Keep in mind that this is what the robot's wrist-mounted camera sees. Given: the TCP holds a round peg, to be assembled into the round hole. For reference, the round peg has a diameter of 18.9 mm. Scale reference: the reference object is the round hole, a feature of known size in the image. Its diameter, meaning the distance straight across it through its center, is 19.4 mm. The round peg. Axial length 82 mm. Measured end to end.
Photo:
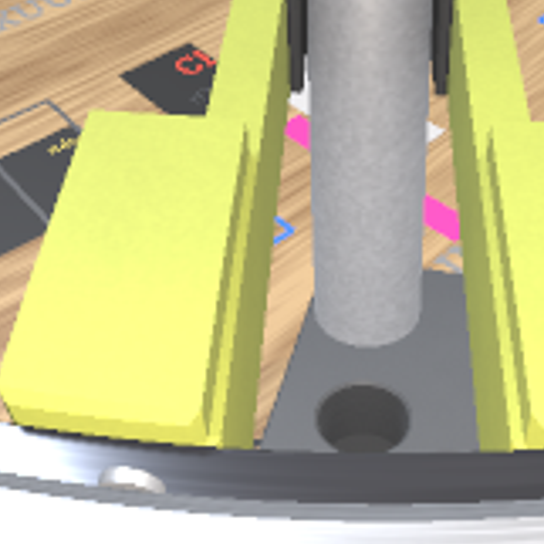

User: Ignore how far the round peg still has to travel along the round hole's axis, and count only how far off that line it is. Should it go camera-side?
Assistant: No.

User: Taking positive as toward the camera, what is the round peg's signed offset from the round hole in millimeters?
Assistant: +4.1 mm

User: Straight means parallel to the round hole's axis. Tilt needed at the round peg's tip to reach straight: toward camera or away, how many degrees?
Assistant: Away, 6°

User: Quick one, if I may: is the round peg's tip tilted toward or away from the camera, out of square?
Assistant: Toward

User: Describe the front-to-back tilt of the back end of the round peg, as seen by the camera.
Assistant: Leaning away from the camera
